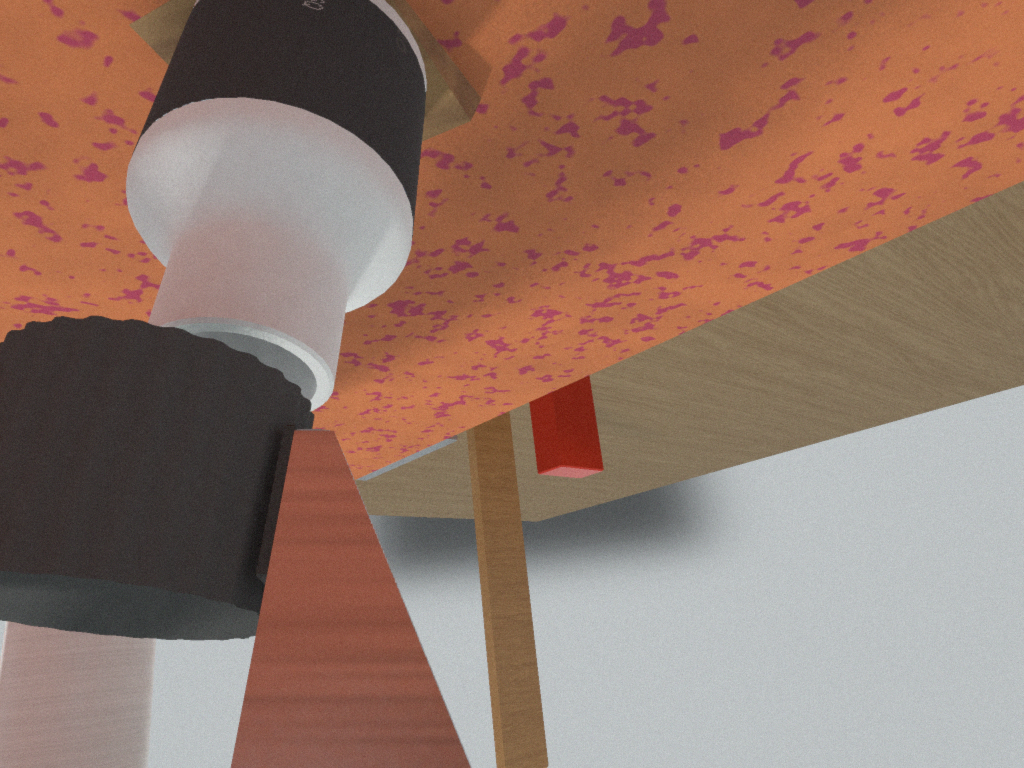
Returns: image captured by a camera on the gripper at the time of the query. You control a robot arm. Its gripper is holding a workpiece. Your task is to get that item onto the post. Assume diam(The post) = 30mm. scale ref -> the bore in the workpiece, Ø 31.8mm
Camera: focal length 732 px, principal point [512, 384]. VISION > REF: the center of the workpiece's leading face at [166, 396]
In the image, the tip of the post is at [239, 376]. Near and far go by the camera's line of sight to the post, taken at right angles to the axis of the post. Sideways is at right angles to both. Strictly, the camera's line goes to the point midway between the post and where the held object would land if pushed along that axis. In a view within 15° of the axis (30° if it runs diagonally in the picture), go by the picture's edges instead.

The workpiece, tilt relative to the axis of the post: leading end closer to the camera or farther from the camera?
Closer

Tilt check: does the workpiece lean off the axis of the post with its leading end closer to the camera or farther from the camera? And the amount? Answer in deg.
5° closer

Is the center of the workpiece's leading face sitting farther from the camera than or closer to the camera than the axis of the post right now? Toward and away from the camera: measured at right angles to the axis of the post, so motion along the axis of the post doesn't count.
Closer

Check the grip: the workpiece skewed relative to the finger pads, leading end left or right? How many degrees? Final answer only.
2° right

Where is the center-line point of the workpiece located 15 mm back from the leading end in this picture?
[131, 513]

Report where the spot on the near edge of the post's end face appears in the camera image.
[254, 328]

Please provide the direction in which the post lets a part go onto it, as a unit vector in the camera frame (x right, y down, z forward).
[0.00, -0.84, 0.54]

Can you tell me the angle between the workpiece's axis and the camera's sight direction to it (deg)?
67

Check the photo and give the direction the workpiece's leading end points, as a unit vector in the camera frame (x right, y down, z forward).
[0.04, -0.88, 0.47]

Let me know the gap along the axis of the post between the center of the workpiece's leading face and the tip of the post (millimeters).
17

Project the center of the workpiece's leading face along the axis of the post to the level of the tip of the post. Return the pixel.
[198, 287]
